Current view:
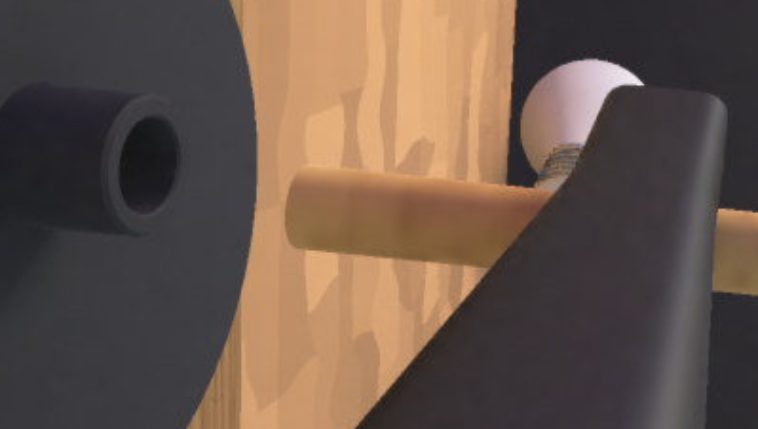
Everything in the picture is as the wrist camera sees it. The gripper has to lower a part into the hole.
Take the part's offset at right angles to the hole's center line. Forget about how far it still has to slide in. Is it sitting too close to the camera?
Yes
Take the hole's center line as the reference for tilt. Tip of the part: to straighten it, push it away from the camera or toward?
Away
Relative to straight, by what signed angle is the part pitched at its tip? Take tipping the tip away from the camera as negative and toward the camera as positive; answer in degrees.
+2°
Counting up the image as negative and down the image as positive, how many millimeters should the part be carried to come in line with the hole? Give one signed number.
-2 mm
